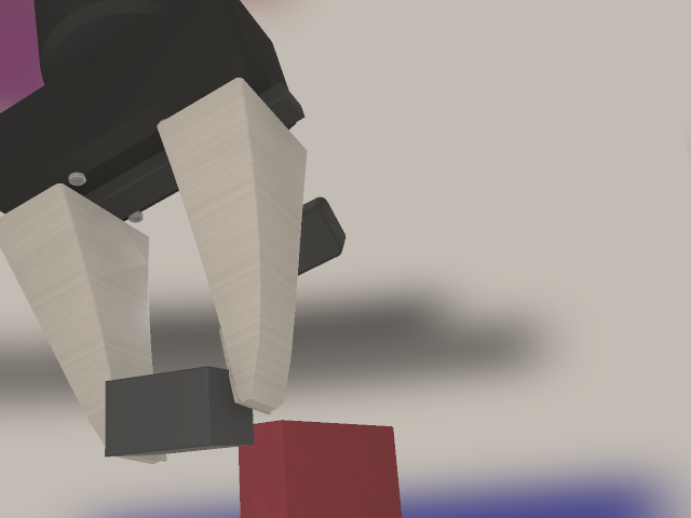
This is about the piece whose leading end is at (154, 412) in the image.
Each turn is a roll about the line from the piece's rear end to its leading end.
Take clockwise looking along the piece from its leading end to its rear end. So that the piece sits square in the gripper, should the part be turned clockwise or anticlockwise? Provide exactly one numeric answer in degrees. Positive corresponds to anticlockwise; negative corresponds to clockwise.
16
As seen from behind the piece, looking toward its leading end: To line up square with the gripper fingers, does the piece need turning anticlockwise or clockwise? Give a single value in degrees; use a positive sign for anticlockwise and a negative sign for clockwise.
-16
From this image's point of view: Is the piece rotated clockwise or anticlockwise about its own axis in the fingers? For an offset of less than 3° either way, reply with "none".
Clockwise
